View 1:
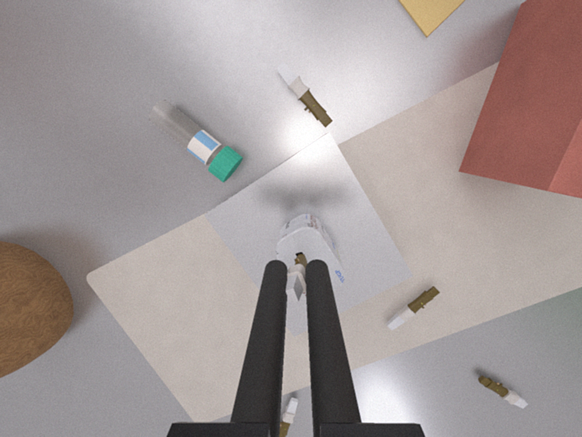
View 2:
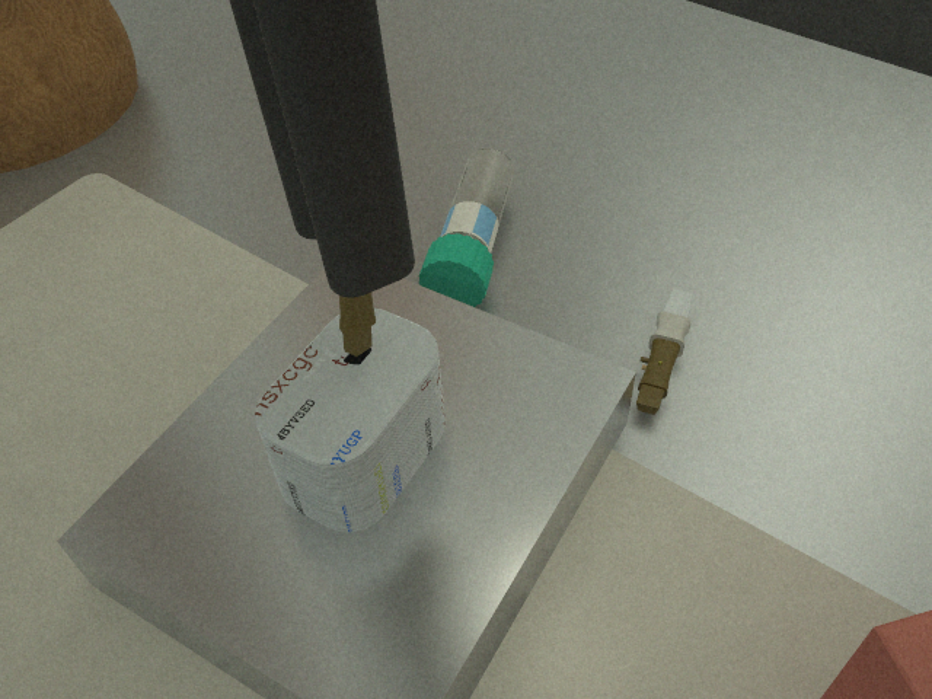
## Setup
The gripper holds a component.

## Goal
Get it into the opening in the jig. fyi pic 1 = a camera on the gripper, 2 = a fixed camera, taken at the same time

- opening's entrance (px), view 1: (301, 257)
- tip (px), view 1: (303, 258)
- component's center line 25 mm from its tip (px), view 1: (299, 272)
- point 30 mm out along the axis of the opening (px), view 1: (300, 277)
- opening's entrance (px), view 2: (358, 354)
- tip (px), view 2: (359, 347)
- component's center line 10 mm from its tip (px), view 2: (357, 319)
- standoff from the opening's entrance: 3.8 mm
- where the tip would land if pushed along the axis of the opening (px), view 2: (361, 356)
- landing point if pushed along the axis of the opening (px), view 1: (303, 256)

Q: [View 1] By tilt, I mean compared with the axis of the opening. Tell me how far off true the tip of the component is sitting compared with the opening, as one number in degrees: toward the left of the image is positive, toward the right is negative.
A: -5°

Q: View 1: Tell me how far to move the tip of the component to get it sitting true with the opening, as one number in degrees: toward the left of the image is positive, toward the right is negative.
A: 5°

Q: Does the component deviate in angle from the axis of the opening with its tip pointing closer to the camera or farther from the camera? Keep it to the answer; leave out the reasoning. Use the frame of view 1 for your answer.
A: farther

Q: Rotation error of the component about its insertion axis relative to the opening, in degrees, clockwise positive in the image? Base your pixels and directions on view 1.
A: +11

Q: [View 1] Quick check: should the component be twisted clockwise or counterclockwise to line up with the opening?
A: counterclockwise

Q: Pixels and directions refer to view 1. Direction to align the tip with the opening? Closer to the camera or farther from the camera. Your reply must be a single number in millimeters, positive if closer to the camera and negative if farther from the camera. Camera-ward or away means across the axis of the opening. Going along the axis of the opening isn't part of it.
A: -0.3

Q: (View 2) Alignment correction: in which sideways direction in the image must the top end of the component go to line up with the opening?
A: Left
